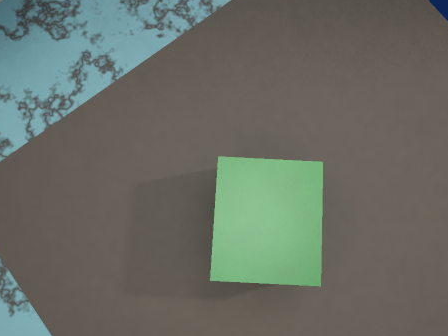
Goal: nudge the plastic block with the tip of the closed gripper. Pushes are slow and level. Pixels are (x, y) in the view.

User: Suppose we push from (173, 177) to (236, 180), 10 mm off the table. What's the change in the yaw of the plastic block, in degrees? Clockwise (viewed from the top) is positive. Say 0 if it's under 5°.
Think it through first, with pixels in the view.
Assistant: In the view, it goes mostly right.
The center of mass is at (265, 219).
The push's line passes above the center of mass.
Pushing right, above the center of mass, turns it clockwise.
Answer: 17
